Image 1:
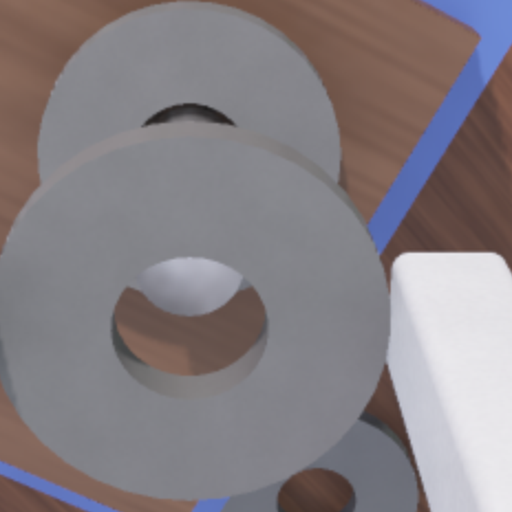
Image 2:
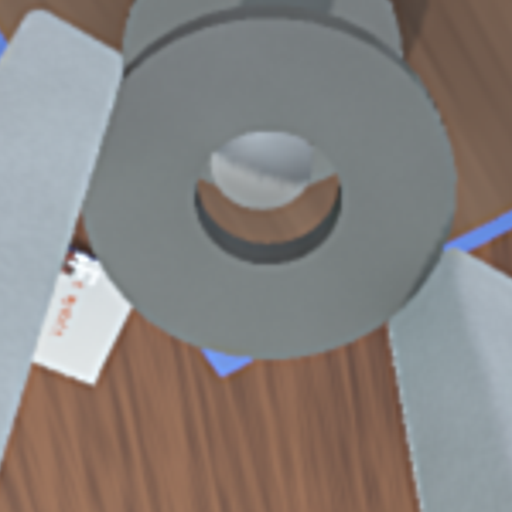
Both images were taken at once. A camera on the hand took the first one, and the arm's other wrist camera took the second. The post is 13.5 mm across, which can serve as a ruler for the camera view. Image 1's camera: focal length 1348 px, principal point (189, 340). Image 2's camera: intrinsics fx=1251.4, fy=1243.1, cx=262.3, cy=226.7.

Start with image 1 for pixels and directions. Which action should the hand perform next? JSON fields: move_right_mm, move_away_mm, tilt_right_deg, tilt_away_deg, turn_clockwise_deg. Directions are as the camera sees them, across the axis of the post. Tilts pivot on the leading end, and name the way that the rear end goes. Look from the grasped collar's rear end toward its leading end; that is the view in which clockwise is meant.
{"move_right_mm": -0.1, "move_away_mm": -1.7, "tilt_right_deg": 0, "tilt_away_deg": 0, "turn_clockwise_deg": 0}
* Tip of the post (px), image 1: (189, 266)
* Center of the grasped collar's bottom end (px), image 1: (189, 308)
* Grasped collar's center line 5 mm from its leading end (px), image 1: (189, 326)
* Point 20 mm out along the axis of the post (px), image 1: (189, 336)
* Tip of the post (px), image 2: (261, 163)
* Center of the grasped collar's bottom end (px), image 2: (268, 180)
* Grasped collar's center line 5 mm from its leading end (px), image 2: (268, 196)
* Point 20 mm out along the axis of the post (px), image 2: (261, 228)
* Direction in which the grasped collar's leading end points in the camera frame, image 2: [0.00, -0.43, 0.90]
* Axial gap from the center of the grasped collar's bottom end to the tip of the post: 8.9 mm
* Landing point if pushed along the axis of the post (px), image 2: (268, 153)
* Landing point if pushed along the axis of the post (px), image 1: (189, 278)
